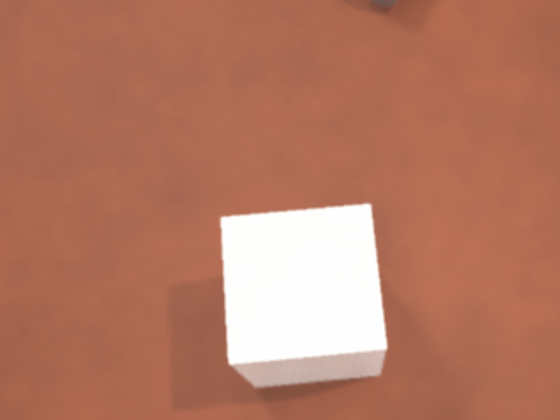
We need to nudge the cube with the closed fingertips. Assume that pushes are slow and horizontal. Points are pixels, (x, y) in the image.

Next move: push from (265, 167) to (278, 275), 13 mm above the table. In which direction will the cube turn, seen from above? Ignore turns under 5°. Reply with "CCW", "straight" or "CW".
CCW
